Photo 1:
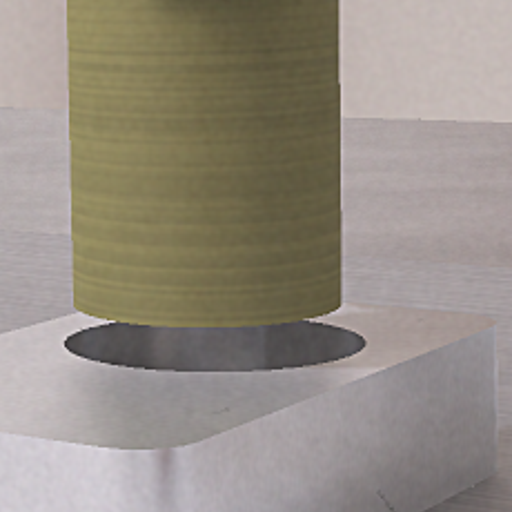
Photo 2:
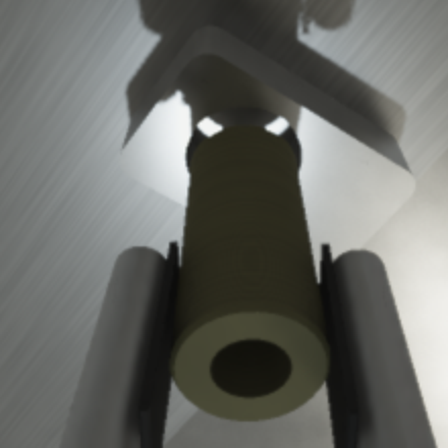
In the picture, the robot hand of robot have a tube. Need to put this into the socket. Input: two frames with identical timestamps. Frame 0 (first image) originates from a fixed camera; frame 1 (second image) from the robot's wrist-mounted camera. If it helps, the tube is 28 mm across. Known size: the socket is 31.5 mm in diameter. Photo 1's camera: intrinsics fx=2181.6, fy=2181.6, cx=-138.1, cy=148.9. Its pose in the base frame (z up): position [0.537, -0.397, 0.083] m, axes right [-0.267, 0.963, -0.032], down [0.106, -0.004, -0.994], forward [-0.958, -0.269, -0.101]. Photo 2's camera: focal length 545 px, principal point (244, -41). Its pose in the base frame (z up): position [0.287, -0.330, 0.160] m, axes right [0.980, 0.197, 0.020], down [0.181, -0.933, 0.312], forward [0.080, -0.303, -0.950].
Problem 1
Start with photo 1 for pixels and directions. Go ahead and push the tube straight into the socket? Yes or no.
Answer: Yes. It's lined up and straight, so push it straight in.
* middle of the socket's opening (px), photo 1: (213, 341)
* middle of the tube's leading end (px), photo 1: (206, 302)
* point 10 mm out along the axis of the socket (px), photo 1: (211, 247)
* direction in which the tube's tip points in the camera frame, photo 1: [0.03, 0.99, 0.11]
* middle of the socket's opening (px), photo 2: (243, 158)
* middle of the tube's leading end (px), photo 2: (243, 170)
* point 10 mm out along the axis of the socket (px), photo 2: (244, 184)
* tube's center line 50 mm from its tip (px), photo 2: (251, 368)
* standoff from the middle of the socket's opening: 4.2 mm
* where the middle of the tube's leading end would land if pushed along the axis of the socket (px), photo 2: (243, 160)
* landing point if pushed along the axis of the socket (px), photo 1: (206, 341)
